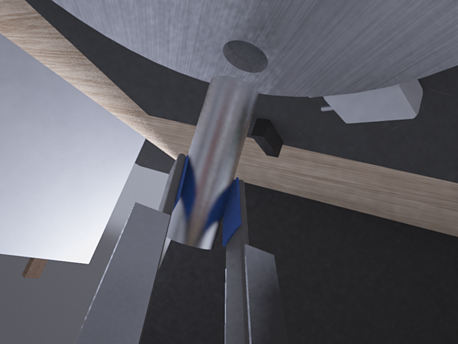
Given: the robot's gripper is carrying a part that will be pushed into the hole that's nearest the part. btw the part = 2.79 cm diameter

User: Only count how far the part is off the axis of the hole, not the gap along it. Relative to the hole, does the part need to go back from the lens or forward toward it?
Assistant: Back from the lens, 3 mm.

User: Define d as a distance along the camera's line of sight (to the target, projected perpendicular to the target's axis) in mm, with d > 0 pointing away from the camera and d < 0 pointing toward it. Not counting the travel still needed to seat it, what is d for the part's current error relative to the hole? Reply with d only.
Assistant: -3

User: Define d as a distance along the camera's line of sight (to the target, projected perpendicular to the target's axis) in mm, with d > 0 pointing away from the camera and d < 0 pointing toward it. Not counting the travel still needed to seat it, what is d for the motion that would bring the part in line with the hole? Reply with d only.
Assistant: 3

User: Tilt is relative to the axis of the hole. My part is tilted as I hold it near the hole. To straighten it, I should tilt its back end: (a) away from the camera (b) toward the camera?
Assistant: b

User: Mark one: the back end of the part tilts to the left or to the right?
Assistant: right
